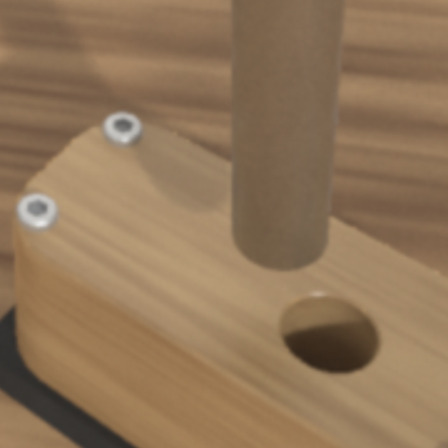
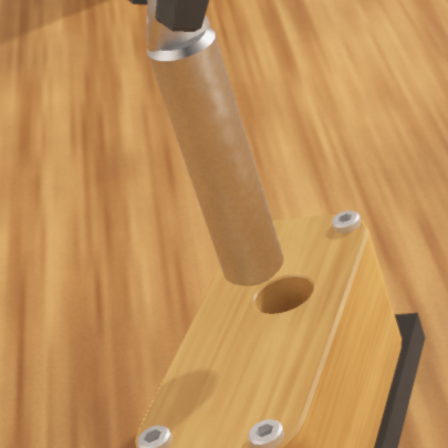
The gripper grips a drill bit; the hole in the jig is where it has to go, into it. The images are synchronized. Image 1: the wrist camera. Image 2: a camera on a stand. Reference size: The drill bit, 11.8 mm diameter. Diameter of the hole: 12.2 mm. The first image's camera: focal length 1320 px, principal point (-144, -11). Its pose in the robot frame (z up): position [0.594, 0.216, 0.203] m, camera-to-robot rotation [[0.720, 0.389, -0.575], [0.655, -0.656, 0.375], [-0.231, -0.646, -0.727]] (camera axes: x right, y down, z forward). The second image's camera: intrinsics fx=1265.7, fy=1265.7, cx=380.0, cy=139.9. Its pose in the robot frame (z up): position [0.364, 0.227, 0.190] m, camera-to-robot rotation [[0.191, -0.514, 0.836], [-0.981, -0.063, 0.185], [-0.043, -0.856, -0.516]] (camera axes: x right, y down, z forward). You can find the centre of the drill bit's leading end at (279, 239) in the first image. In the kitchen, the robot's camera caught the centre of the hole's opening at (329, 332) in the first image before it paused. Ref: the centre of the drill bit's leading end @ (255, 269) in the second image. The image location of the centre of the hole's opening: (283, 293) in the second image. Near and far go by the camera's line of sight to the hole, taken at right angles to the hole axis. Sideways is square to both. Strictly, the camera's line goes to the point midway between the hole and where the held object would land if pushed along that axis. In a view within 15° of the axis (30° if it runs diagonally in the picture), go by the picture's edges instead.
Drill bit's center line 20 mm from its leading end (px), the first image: (283, 132)
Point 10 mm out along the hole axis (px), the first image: (340, 284)
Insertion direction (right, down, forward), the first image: [0.09, 0.77, 0.64]
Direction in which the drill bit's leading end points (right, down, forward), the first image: [0.18, 0.76, 0.63]
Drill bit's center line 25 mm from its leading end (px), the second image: (220, 163)
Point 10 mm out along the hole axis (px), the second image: (269, 253)
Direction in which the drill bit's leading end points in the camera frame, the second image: [0.20, 0.82, 0.54]
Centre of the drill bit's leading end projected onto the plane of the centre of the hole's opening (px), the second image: (273, 320)
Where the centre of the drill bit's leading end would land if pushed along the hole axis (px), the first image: (269, 298)
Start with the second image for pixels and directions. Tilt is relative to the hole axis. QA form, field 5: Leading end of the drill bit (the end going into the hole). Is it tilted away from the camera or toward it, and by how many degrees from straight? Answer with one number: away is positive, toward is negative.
5°
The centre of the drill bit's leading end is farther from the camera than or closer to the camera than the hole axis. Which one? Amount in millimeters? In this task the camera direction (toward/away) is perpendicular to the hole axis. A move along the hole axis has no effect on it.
7.8 mm closer
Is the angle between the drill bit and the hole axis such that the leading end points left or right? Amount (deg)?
1 deg left
